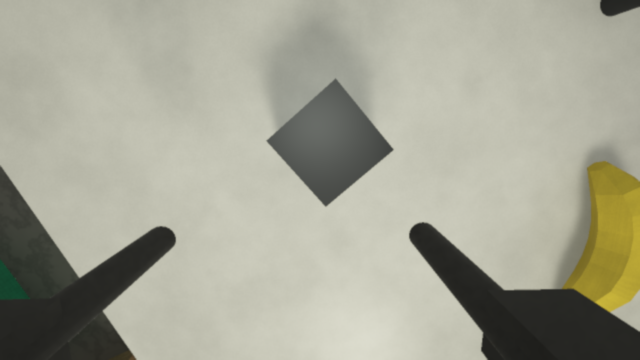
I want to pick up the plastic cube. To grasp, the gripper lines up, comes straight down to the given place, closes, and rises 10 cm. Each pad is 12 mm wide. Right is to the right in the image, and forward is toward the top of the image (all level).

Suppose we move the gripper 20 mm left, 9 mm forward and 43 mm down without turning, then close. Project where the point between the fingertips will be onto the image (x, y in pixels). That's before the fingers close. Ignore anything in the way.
(264, 194)

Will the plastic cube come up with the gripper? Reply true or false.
false
